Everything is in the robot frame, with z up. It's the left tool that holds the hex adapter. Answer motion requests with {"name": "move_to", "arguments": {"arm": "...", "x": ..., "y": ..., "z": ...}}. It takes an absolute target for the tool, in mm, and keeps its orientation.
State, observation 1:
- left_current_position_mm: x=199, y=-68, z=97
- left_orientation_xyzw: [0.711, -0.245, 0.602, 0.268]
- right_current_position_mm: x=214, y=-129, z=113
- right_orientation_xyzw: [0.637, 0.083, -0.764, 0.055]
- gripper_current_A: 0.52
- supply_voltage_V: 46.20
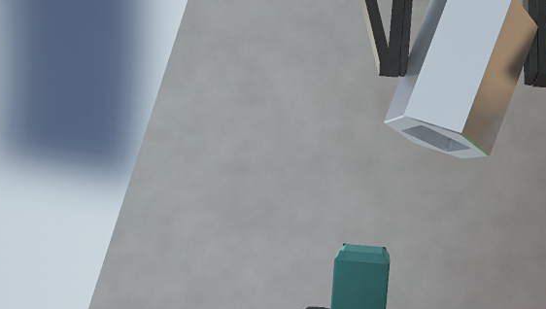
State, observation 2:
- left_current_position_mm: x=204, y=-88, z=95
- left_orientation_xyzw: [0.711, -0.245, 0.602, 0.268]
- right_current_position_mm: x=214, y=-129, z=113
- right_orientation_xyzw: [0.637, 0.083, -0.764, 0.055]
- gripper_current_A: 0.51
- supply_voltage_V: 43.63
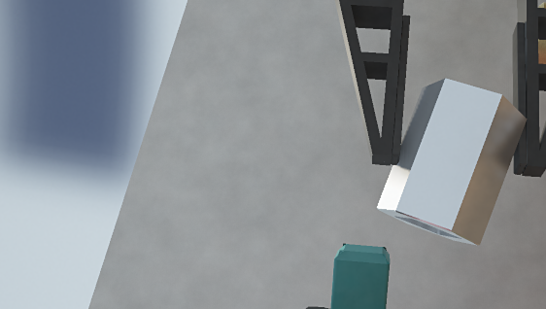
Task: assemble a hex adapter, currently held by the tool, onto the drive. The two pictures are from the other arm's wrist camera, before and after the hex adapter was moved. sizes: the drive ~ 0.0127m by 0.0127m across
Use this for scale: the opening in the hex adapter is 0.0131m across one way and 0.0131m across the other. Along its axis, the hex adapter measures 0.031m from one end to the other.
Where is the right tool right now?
x=214, y=-129, z=113
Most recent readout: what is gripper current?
0.51 A
